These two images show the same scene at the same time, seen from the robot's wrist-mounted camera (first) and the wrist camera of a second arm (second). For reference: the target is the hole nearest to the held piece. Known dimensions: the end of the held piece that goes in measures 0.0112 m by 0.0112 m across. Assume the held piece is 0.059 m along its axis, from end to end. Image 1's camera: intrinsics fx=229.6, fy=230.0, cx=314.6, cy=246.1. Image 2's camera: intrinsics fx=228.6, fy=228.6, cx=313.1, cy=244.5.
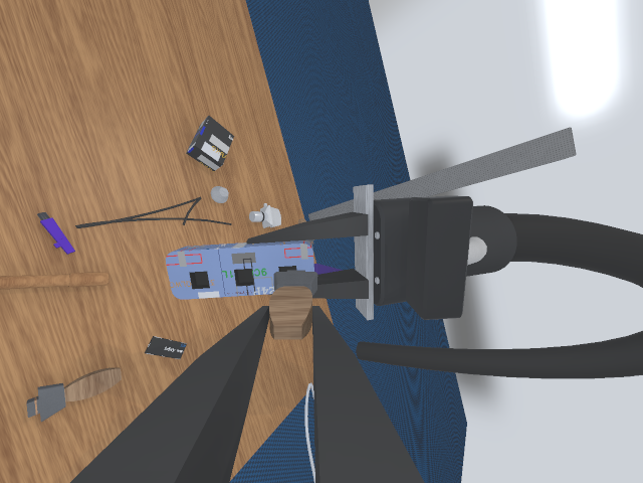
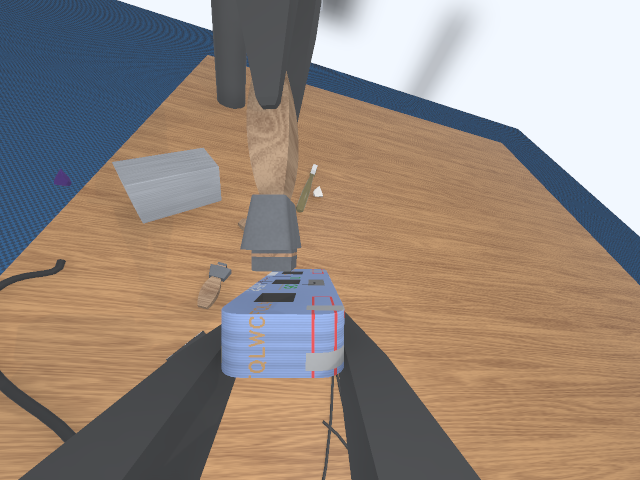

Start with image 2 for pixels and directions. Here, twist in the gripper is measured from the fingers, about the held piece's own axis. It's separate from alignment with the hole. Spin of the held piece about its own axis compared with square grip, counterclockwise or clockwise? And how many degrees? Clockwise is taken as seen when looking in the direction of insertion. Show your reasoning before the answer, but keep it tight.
Across its tip, its midline runs from x=258, y=268 to x=293, y=269
Square in the fingers, that would run from x=258, y=268 to x=293, y=269
So it's rolled about 0°
Answer: 0 deg
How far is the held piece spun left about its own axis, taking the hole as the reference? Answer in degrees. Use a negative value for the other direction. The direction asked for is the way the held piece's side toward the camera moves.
4
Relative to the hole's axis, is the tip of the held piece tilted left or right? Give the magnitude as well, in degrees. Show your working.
Tip at x=275, y=269
30 mm back along its center line: x=276, y=169
If it were straight, that would be at x=276, y=169
The difference has a component of 0.0 px left
At about 3.39 px/mm, that's 0.0 / 3.39 = 0.0 mm
Its tail end leans asin(0.0 / 30) = 0° that way
Answer: 0 deg
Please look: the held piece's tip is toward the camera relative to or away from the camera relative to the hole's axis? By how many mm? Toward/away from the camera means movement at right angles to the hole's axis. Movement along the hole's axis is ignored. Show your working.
Image 2: tip at x=275, y=269, hole at x=276, y=297
Image 1: tip at x=296, y=278, hole at x=288, y=274
Let g be the gap along the axis, d the offset away from image 2's camera, and s the offset to the right in image 2
s ≈ -0.3 mm
In image 2 it looks 8.2 mm out along the axis: 0.97 g + 0.23 d = 8.2
In image 1 it looks 5.6 mm across the axis (right is positive): -0.88 d - 0.47 s = 5.6
Solving: g = 9.9 mm, d = -6.2 mm
Answer: 6.2 mm toward
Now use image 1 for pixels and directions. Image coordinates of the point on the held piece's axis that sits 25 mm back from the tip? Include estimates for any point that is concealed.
x=293, y=295
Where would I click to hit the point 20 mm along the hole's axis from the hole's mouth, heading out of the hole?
x=285, y=286
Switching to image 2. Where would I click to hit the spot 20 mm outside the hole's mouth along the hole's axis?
x=276, y=236
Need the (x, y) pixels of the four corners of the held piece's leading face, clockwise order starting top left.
x=252, y=271, x=263, y=267, x=295, y=267, x=290, y=271
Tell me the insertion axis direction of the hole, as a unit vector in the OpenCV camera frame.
[-0.01, 1.00, 0.01]
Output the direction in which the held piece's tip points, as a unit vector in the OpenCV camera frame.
[-0.01, 1.00, 0.01]
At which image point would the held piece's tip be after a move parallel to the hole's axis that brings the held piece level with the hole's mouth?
x=275, y=302
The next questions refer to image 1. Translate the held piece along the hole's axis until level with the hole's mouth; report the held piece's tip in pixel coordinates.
x=297, y=273
